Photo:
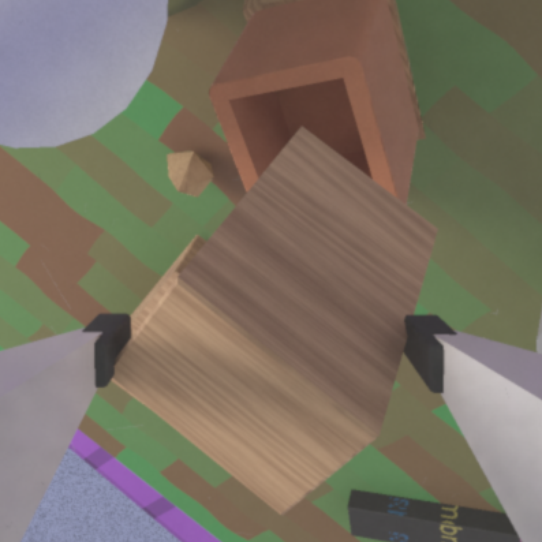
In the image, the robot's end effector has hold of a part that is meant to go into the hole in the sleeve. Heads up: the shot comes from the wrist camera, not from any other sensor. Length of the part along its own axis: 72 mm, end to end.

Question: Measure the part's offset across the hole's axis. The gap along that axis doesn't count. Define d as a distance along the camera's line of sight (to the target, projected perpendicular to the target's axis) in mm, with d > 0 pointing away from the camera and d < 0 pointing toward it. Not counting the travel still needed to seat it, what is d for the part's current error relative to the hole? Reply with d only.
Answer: -9.2
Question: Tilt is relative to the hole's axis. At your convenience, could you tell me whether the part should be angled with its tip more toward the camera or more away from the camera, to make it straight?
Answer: Toward
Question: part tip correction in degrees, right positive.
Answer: -6.9
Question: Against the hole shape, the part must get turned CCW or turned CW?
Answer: CW
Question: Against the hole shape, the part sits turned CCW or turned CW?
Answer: CCW
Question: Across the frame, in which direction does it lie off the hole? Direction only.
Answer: right
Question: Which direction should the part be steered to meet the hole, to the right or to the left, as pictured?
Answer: It should be steered to the left.
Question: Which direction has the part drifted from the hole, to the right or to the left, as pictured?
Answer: It has drifted to the right.
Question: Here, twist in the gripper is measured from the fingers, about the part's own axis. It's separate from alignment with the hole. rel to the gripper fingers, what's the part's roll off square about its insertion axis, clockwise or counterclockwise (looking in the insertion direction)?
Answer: clockwise
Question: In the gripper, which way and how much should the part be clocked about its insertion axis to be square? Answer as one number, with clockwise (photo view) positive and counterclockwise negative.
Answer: -34.7°
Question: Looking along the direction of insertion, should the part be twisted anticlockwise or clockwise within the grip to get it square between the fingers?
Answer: anticlockwise
